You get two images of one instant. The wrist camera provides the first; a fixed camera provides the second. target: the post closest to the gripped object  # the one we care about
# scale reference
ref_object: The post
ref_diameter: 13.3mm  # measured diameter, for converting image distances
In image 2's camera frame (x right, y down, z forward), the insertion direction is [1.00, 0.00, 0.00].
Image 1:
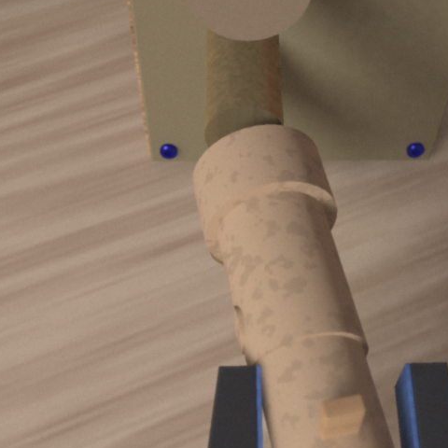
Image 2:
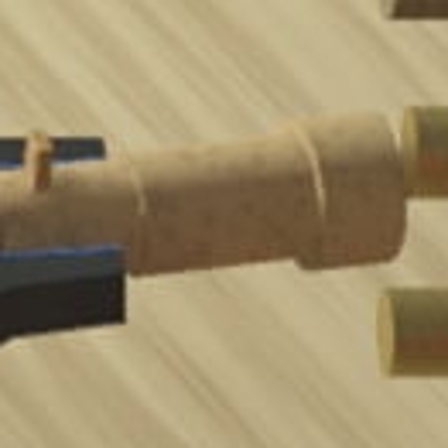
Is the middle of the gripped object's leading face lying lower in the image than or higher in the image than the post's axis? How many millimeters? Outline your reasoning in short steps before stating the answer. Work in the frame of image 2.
Leading end at [380, 186], post at [408, 152]
Gap along the axis ≈ 3.8 mm
Pushed straight on, it lands at [407, 186]
Its miss has a component of 33.0 px down in the image
Scale that way ≈ 7.09 px/mm
Offset = 33.0 / 7.09 = 4.7 mm
=> Lower, 4.7 mm
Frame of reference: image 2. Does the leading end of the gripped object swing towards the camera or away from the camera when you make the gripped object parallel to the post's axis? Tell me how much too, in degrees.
Towards, 9 deg
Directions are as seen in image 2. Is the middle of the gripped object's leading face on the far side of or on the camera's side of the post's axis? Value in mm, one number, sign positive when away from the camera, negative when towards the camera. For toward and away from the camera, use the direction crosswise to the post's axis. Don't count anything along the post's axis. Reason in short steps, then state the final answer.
Image 2: leading end at [380, 186], post at [408, 152]
Image 1: leading end at [255, 171], post at [244, 136]
Let g be the gap along the axis, d the offset away from image 2's camera, and s the offset downward in image 2
s ≈ 4.7 mm
In image 2 it looks 3.9 mm out along the axis: 0.98 g + 0.18 d = 3.9
In image 1 it looks 1.8 mm across the axis (right is positive): -0.81 d + 0.59 s = 1.8
Solving: g = 3.8 mm, d = 1.2 mm
=> 1.2
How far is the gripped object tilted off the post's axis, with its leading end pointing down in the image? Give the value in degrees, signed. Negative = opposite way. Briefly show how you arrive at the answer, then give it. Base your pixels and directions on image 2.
Leading end at [380, 186]
50 mm back along its center line: [38, 225]
If it were straight, that would be at [27, 186]
The difference has a component of 38.8 px down in the image
At about 7.13 px/mm, that's 38.8 / 7.13 = 5.4 mm
Its tail end leans asin(5.4 / 50) = 6° that way, so its leading end points up in the image
=> -6
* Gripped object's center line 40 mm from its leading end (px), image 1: [313, 380]
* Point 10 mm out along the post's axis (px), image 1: [245, 182]
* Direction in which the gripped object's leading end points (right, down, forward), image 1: [-0.19, -0.85, 0.49]
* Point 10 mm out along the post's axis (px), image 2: [337, 153]
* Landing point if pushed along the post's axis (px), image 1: [255, 154]
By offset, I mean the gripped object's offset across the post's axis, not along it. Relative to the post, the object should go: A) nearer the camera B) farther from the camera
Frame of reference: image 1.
A
